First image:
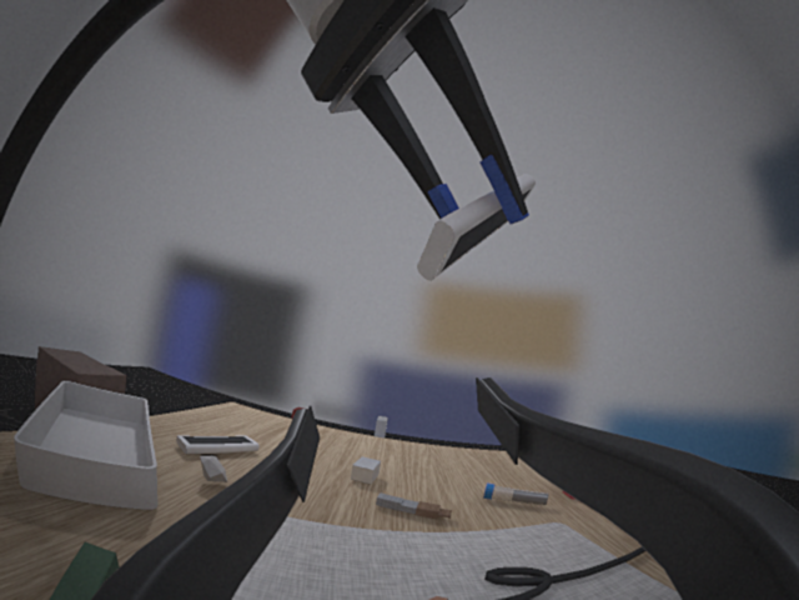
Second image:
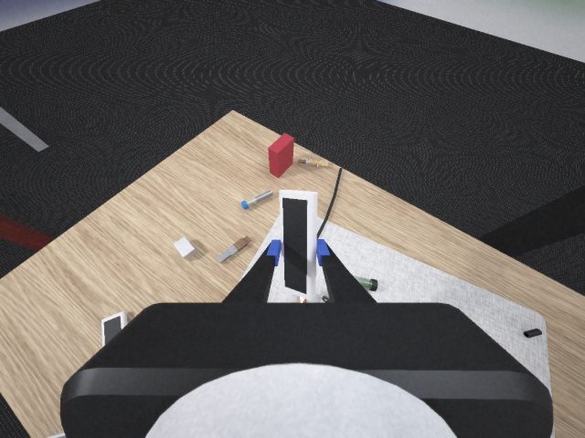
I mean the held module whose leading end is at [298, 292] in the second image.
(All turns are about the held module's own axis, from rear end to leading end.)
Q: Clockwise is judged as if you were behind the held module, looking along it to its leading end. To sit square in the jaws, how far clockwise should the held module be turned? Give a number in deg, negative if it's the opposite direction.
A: -31
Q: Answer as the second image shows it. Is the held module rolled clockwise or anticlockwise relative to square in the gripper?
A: Clockwise
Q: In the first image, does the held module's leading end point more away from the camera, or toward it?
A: Toward
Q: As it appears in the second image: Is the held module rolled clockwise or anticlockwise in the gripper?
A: Clockwise
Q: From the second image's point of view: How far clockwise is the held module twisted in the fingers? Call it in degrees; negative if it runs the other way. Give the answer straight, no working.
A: 31
